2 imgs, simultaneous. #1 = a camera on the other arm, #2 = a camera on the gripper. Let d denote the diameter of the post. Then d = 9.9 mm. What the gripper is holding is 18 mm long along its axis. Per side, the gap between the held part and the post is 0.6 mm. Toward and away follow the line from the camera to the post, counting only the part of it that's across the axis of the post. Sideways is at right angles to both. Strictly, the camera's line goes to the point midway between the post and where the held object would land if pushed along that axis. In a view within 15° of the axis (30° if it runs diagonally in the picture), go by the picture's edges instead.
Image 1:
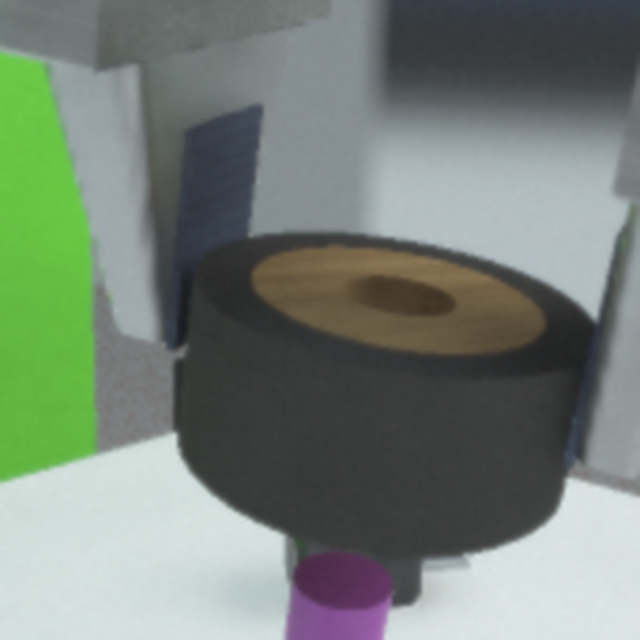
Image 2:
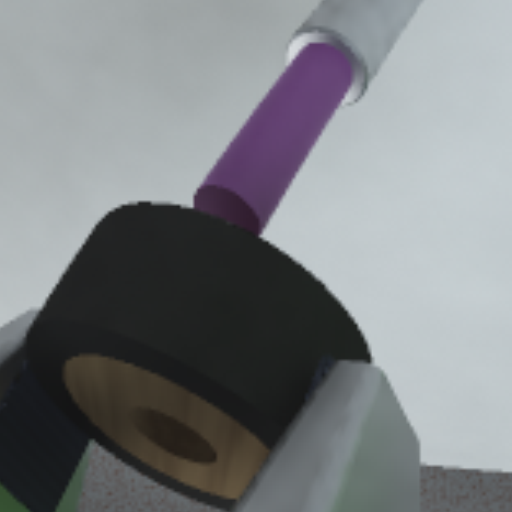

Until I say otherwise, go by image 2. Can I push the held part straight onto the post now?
No. Move the held part 6 mm left and 5 mm towards the camera. Then guide it straight on.
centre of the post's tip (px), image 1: (343, 580)
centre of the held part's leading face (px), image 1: (372, 458)
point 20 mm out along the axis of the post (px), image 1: (372, 395)
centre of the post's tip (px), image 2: (226, 216)
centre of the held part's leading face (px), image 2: (227, 316)
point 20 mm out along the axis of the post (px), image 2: (153, 338)
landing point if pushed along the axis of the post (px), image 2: (256, 262)
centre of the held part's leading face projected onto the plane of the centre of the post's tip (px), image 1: (359, 538)

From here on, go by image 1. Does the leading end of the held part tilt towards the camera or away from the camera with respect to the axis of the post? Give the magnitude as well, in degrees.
2 degrees towards

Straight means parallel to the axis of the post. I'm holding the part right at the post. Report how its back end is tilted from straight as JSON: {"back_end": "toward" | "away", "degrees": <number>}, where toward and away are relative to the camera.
{"back_end": "away", "degrees": 2}

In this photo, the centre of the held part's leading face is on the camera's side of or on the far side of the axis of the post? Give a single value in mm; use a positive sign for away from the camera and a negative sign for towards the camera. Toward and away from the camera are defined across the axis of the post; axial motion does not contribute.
+8

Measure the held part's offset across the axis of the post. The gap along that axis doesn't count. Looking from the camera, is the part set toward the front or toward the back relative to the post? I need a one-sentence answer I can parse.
It is set toward the back.
